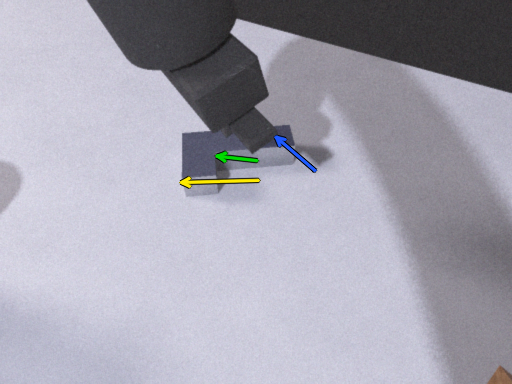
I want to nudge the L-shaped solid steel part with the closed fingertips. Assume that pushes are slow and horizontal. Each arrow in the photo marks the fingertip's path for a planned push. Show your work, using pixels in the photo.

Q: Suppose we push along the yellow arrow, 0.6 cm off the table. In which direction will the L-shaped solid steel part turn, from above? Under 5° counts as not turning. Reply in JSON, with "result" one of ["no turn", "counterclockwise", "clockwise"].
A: Center of mass: (230, 154)
Path: (258, 180) to (181, 182)
Looking along the push, its line passes 2.6 cm left of the center of mass.
Pushing on the left turns it clockwise.
Answer: {"result": "clockwise"}
